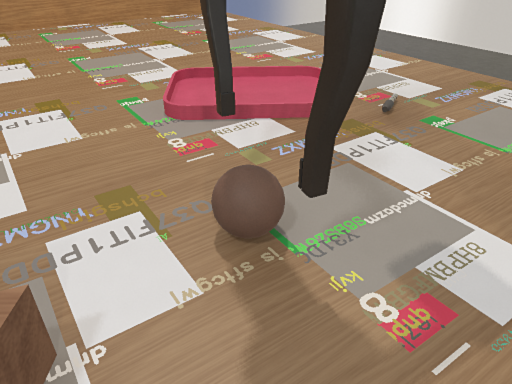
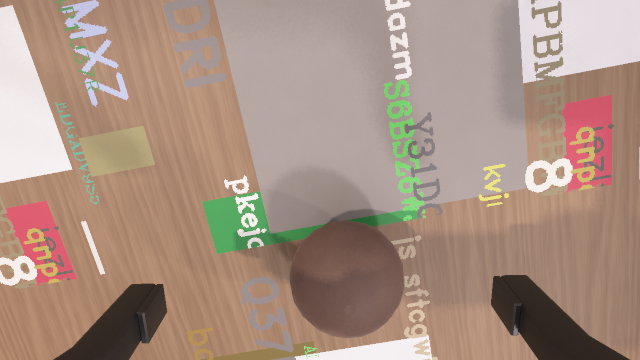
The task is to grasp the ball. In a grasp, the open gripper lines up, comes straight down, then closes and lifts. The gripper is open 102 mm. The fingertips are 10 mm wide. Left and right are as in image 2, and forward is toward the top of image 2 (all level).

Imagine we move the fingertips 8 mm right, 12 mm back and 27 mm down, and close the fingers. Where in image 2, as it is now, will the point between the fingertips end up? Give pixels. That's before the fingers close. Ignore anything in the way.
[347, 283]

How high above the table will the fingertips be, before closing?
27 mm

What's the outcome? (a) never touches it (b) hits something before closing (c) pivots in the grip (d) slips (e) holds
e
